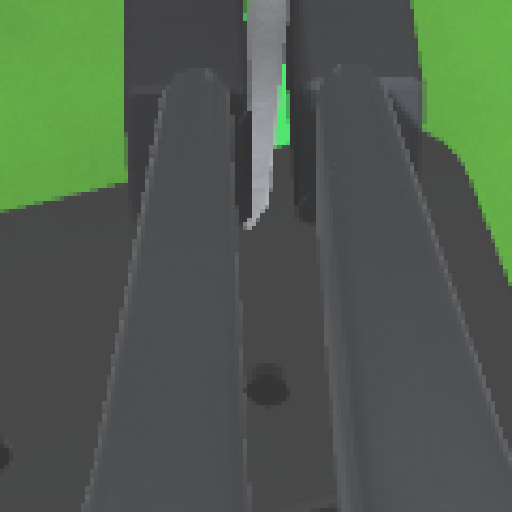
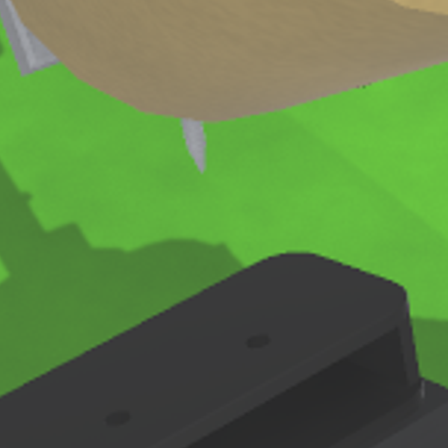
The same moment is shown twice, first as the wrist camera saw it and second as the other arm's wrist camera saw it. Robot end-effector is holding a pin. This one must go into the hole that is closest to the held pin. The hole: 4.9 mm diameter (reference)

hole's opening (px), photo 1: [267, 384]
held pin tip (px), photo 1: [248, 227]
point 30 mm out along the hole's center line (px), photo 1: [270, 257]
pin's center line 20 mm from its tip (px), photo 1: [260, 102]
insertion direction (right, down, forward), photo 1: [0.06, 0.55, 0.84]
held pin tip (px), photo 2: [202, 172]
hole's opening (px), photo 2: [258, 341]
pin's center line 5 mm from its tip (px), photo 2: [196, 143]
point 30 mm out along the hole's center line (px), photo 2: [220, 183]
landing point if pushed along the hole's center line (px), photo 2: [243, 341]
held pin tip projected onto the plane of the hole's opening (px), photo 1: [248, 366]
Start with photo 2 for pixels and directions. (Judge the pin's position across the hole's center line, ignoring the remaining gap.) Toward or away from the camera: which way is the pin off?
Away from the camera
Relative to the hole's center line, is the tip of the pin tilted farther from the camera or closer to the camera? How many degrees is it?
6° closer
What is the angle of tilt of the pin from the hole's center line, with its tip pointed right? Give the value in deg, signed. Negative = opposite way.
-1
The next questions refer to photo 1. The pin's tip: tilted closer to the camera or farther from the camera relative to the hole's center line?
closer
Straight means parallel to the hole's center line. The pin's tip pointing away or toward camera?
toward
